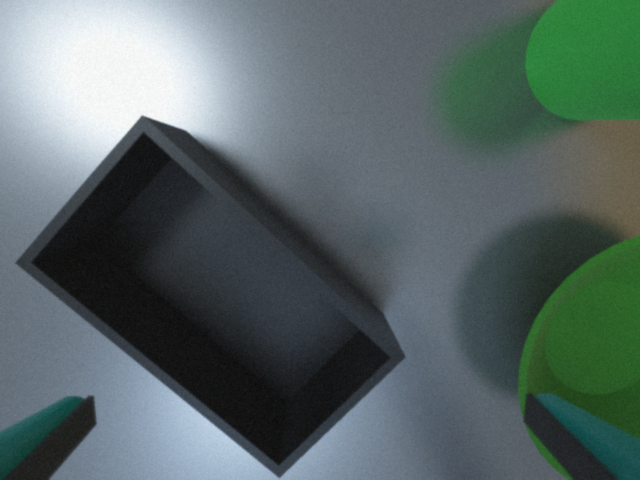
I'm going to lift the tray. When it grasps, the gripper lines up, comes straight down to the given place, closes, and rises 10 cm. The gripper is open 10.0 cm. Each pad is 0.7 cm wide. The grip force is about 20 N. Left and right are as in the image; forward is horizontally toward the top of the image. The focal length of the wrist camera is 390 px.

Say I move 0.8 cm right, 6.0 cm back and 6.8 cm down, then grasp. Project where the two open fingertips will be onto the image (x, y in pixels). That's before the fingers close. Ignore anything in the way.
(215, 444) and (447, 442)

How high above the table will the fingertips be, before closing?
3.4 cm

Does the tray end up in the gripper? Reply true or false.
false

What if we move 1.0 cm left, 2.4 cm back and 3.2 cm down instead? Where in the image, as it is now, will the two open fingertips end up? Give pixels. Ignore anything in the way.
(126, 417) and (435, 415)

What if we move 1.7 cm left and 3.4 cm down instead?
(100, 346) and (415, 345)

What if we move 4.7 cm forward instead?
(75, 208) and (542, 209)

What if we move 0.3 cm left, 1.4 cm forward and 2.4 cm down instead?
(125, 314) and (472, 314)

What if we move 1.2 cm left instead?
(44, 410) and (473, 407)

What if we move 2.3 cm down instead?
(139, 362) and (482, 361)
